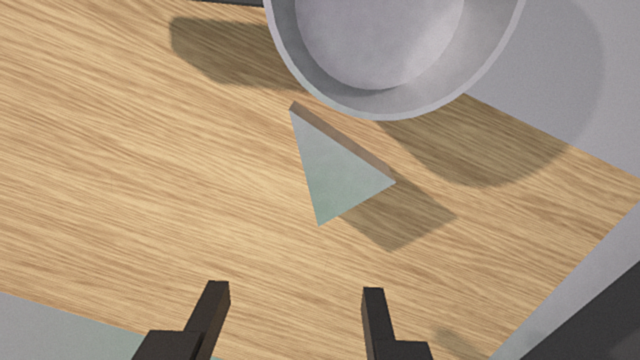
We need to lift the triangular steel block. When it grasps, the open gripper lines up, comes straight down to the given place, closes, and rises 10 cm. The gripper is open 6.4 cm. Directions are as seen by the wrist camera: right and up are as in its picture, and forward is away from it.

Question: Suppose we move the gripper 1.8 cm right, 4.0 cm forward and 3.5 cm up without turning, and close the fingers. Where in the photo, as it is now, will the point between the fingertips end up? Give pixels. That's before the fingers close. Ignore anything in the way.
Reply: (330, 213)

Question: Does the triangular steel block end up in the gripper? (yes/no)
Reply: no

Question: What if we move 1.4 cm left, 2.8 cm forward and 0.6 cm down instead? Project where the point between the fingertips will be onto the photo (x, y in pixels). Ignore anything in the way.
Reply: (275, 285)
